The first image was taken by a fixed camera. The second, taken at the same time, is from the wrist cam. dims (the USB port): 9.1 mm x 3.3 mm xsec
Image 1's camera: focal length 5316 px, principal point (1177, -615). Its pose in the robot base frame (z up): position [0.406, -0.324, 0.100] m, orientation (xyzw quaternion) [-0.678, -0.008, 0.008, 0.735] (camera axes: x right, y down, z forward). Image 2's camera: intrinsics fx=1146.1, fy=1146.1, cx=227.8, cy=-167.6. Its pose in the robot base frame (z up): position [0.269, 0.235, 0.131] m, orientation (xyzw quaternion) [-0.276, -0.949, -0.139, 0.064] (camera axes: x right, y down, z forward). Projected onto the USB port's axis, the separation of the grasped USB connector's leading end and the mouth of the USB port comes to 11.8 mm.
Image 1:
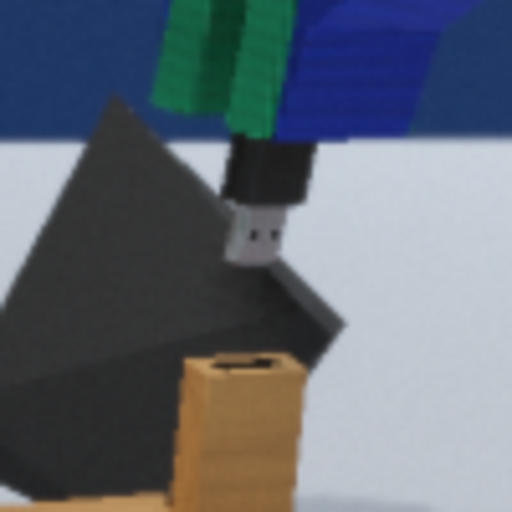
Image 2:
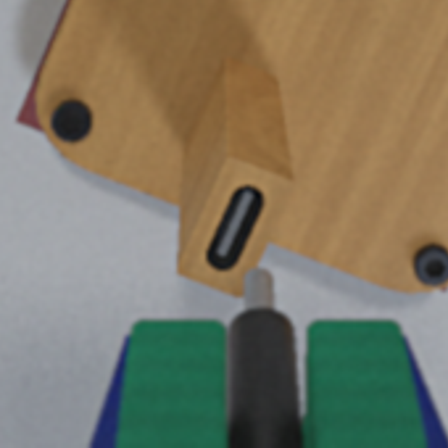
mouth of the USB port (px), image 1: (246, 364)
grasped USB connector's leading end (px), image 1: (250, 260)
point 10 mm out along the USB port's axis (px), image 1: (254, 280)
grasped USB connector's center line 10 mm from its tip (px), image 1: (267, 176)
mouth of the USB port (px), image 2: (235, 228)
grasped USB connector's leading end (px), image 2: (258, 308)
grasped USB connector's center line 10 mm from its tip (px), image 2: (261, 398)
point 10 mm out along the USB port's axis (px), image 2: (237, 286)
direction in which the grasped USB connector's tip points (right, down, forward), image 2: [0.00, -0.28, 0.96]
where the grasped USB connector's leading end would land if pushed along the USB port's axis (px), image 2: (253, 236)
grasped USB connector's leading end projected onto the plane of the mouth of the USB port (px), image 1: (240, 359)

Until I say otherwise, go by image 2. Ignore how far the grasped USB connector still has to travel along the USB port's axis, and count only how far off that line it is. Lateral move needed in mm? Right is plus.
-2 mm

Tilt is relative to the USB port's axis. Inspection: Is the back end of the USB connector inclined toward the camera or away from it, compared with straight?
The back end is inclined 7° away from the camera.

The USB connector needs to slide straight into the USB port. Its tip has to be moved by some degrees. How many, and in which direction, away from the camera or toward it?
7 degrees, away from the camera.

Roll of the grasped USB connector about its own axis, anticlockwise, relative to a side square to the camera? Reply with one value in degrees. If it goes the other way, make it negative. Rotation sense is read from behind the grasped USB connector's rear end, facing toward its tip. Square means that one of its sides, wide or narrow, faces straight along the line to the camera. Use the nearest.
-2

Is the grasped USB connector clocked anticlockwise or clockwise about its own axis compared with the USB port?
anticlockwise

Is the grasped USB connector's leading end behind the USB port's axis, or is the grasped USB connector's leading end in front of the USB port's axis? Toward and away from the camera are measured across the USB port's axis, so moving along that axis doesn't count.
behind

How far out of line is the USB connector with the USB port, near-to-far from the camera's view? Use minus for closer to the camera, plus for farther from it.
+1 mm

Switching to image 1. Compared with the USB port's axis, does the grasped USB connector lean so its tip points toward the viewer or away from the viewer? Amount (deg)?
toward, 5 deg

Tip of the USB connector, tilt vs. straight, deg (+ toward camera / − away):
5°
